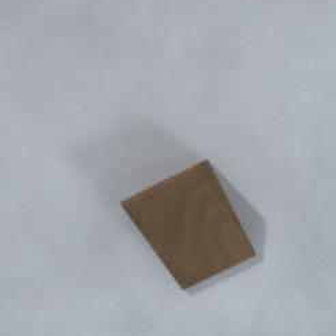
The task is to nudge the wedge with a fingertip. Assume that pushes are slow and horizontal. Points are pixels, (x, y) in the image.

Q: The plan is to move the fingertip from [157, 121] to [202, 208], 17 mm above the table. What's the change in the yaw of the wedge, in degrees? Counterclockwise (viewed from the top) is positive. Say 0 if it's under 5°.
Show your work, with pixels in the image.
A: In the image, it goes mostly down.
The center of mass is at [185, 215]. Projected to the push's height, it's at [182, 218].
The push's line passes right of the center of mass.
Pushing down, right of the center of mass, turns it clockwise.
Answer: -34
